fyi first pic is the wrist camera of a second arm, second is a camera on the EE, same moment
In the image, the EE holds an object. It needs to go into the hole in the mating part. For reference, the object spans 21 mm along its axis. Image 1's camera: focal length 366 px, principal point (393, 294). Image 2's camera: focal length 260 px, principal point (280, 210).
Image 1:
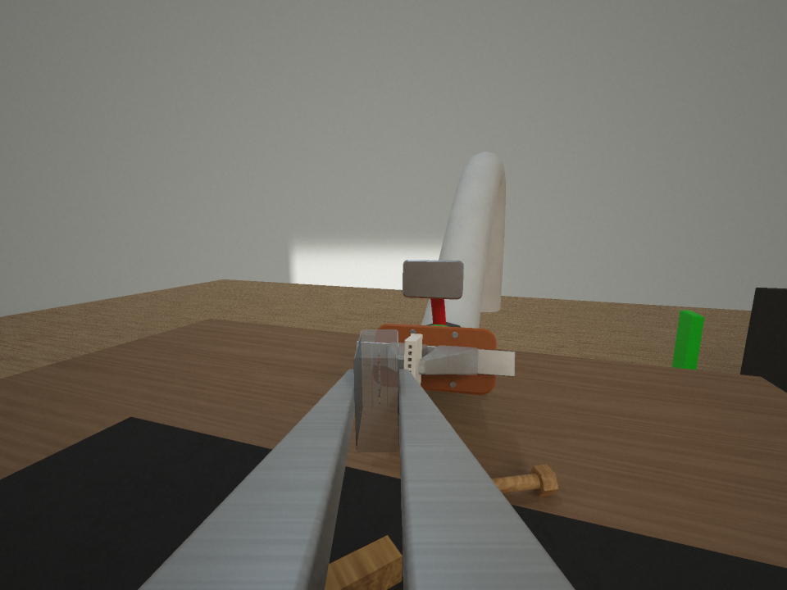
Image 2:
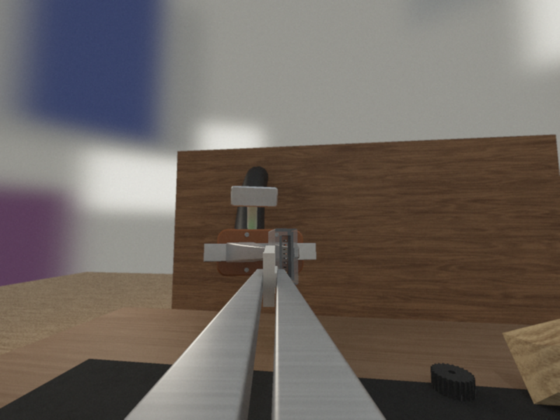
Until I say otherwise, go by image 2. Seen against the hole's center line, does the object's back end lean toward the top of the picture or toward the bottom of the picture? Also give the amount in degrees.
Down, 13°
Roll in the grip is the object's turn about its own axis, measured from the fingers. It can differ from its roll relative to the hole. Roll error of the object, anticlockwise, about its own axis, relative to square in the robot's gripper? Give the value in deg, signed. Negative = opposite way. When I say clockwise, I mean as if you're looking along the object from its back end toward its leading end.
0
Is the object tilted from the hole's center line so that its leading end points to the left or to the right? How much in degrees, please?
Right, 12°
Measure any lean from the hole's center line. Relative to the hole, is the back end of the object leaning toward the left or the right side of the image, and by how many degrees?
Toward the left side, 12 degrees
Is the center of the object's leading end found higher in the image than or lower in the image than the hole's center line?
Lower
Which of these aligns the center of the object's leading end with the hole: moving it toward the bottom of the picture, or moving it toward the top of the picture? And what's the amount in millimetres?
Up, 6.4 mm
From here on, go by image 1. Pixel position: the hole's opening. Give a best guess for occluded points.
(379, 370)
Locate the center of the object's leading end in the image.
(409, 369)
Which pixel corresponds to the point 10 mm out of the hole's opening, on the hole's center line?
(380, 360)
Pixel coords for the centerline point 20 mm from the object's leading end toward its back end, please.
(415, 361)
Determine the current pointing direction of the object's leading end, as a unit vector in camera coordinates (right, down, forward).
[-0.20, 0.01, -0.98]
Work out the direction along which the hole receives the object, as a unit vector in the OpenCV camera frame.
[0.00, 0.24, -0.97]
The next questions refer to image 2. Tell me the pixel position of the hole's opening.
(286, 256)
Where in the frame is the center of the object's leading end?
(270, 267)
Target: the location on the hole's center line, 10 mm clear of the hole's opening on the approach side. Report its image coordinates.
(290, 256)
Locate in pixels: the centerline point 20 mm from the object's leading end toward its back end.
(268, 279)
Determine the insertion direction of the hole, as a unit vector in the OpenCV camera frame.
[-0.20, 0.15, 0.97]
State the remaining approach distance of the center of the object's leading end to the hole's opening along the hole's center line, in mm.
14.2 mm
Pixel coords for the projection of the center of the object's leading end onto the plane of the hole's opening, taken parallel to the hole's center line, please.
(266, 266)
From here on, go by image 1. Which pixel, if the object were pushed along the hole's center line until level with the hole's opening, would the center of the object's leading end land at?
(410, 383)
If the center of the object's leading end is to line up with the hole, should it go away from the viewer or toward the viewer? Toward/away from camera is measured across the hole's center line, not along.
Toward
